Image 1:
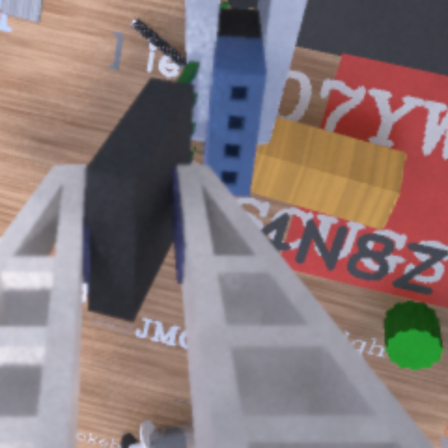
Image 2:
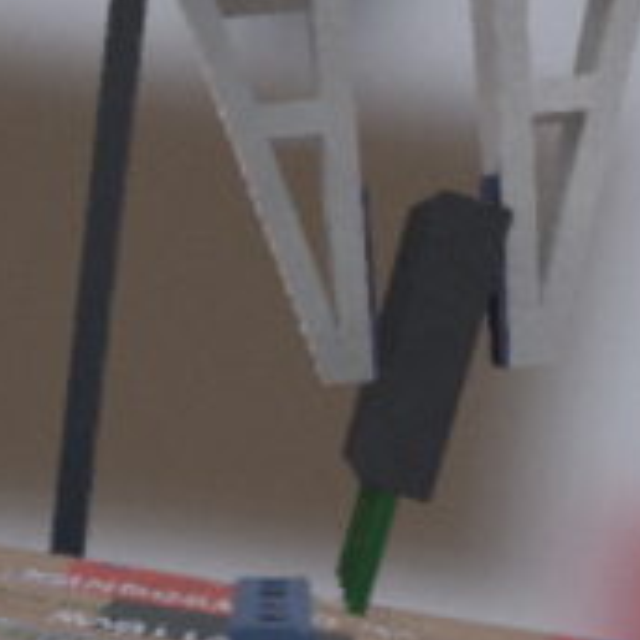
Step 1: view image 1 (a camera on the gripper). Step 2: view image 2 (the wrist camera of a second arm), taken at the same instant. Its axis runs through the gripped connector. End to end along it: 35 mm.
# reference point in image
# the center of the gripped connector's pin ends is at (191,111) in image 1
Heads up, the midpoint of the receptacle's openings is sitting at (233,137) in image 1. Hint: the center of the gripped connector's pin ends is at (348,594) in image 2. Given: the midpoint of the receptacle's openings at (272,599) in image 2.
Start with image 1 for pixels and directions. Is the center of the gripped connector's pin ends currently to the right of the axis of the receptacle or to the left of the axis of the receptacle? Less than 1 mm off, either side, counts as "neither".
Left
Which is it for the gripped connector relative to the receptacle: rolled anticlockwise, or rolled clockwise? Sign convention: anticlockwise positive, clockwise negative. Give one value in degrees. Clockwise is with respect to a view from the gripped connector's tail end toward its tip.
+1
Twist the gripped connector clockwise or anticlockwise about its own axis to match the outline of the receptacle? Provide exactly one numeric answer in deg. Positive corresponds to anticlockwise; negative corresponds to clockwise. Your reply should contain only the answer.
-1
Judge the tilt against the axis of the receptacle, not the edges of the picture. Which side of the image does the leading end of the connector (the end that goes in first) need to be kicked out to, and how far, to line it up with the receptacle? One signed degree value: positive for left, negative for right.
15°
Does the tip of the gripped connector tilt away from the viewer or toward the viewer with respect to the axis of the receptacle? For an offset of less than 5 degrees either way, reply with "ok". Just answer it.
ok
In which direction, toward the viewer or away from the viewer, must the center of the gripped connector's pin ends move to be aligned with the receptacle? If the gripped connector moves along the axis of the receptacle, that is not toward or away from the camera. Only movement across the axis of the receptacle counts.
Away
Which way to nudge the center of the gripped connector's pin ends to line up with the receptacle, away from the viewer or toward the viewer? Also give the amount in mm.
Away, 6 mm
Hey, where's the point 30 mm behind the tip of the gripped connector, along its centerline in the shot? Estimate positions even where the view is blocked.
(124,226)
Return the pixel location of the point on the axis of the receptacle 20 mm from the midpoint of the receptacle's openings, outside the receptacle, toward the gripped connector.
(237,215)
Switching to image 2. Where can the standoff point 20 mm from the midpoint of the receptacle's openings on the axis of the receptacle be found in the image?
(272,384)
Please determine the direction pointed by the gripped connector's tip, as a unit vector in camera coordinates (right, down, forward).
[-0.26, 0.95, 0.17]
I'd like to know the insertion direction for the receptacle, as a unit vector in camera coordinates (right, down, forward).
[0.00, 0.98, 0.17]
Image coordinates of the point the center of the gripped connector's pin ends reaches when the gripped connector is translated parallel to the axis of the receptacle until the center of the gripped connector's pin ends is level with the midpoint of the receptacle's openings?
(348,611)
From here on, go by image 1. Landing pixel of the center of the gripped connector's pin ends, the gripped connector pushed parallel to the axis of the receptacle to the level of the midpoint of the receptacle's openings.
(191,106)
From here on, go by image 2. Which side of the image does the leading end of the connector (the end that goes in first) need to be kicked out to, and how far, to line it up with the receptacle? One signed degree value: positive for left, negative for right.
-15°
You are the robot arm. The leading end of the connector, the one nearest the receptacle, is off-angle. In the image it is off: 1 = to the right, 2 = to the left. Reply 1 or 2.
2
